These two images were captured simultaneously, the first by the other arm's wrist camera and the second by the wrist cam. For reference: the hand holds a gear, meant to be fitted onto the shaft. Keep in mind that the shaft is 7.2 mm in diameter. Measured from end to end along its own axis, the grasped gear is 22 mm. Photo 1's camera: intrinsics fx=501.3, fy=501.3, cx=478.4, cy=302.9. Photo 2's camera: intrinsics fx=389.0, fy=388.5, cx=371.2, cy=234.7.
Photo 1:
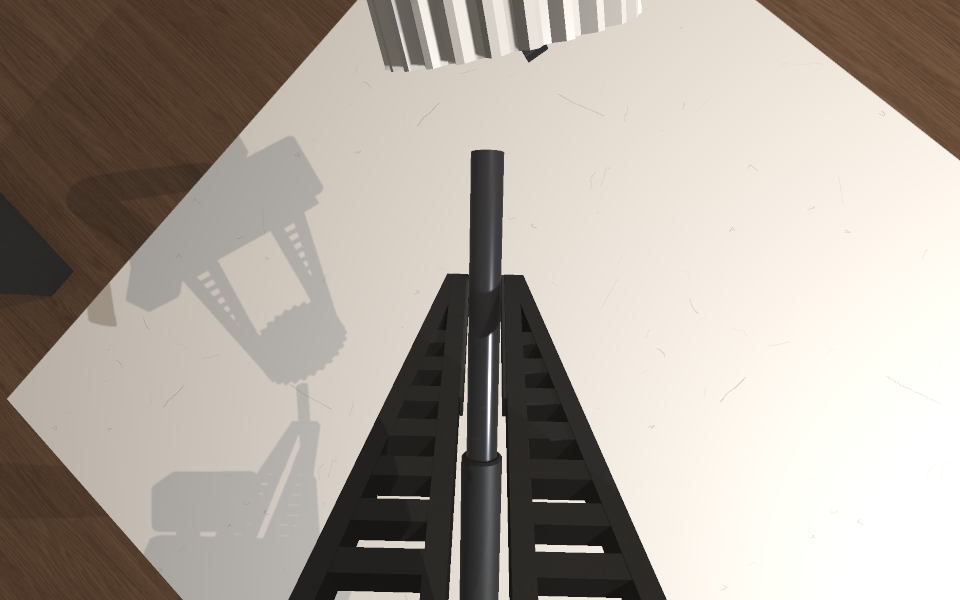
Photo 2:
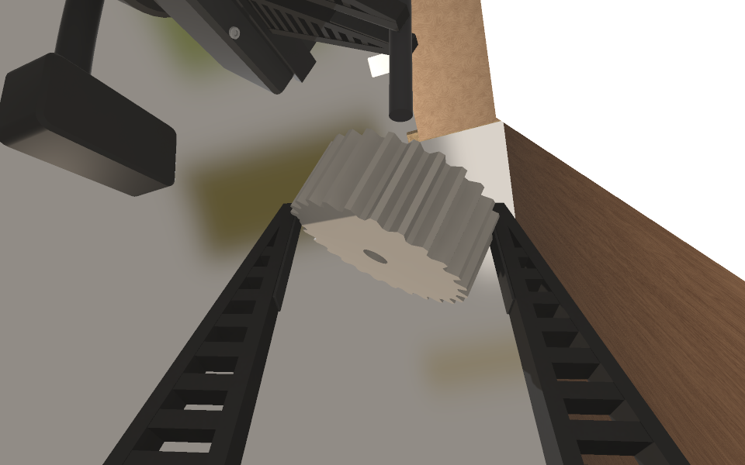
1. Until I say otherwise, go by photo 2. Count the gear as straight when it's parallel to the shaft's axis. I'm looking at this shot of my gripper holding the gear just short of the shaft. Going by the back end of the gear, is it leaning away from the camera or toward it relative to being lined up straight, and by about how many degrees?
Toward the camera, 7°

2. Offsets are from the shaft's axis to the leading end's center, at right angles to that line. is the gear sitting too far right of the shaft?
yes

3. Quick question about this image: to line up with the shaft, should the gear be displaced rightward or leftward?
It should be displaced leftward.

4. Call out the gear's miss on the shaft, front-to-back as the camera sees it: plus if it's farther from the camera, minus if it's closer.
+3.6 mm

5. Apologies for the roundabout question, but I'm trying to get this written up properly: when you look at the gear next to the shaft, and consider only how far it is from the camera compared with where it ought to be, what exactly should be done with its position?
Move it closer to the camera

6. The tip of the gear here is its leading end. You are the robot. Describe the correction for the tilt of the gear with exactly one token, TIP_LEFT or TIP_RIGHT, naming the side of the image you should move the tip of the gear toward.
TIP_LEFT

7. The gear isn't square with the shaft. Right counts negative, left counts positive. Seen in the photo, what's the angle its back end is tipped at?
26°

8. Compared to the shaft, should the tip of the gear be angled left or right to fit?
Left.
